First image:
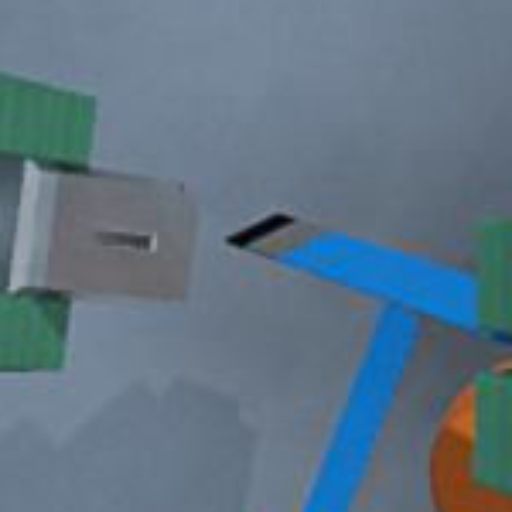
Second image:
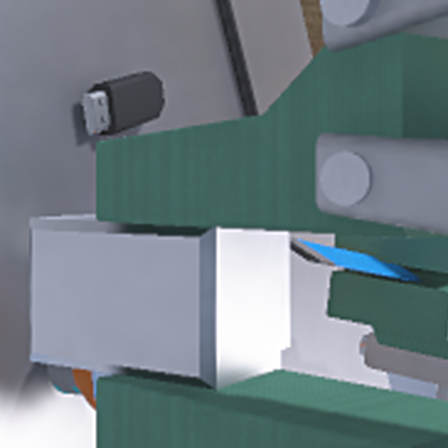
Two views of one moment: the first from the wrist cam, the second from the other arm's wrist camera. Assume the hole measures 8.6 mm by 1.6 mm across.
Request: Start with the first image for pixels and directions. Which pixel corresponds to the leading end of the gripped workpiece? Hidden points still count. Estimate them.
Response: (252, 227)
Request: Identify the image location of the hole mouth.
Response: (125, 239)
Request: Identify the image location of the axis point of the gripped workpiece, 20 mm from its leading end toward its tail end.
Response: (364, 266)
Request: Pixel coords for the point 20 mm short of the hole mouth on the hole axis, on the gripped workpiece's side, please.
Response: (213, 250)
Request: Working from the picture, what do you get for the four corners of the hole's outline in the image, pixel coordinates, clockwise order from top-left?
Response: (96, 229), (154, 236), (152, 249), (95, 242)
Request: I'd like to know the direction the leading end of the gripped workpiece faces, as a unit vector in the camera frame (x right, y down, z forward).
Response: [-0.56, -0.16, 0.81]
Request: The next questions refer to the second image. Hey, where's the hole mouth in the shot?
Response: (208, 281)
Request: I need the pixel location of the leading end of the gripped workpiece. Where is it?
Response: (289, 246)
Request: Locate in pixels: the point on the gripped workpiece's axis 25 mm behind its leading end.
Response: (348, 259)
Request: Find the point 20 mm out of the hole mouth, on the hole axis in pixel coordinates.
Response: (272, 270)
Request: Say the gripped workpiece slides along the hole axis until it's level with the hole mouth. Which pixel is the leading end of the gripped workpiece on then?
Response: (206, 257)
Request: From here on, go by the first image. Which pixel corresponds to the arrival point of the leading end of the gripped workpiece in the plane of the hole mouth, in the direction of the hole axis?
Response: (129, 215)
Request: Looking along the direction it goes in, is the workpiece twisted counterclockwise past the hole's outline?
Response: Yes.
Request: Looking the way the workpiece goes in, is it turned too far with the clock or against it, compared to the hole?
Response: Against it
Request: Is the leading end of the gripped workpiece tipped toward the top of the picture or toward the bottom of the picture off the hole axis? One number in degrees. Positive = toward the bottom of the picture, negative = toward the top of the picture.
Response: -8
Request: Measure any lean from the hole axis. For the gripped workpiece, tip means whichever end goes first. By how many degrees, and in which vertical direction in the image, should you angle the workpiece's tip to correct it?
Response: 8° down
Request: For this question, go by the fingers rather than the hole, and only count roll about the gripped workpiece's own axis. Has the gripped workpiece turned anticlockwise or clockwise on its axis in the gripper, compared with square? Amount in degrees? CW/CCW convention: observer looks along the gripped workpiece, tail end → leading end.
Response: anticlockwise, 23°
